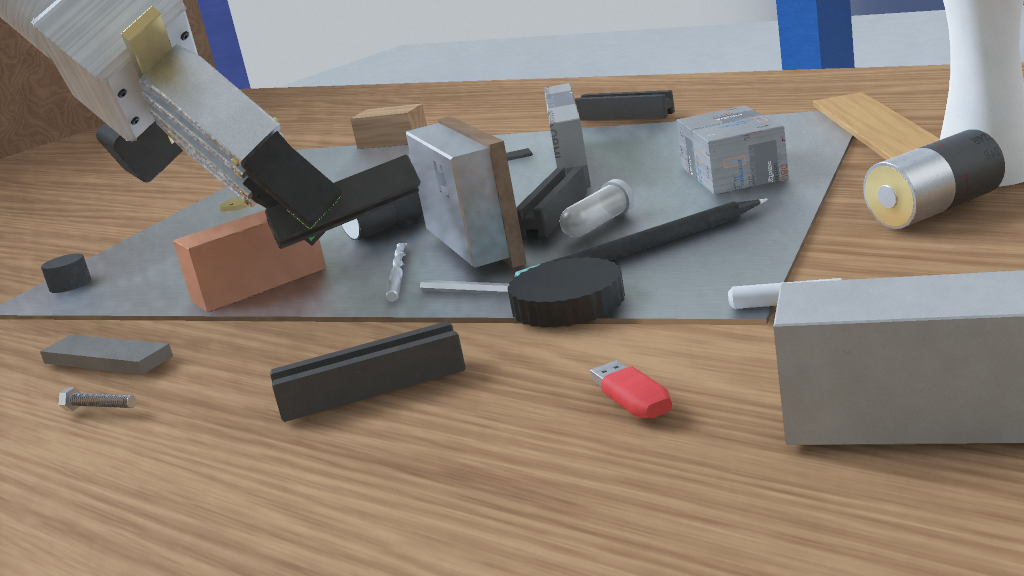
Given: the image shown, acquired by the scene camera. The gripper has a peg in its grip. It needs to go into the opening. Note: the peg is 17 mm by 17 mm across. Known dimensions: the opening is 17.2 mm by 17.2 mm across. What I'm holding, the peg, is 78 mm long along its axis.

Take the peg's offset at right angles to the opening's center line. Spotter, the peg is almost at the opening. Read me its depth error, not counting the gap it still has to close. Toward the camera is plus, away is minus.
-3.3 mm
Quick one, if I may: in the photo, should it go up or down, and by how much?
Down, 6.3 mm
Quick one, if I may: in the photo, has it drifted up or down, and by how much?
Up, 6.3 mm
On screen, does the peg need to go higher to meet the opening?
No
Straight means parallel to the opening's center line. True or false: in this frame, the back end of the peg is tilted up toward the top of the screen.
False
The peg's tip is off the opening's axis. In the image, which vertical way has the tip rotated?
Up
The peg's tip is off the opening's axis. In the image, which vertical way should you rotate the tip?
Down
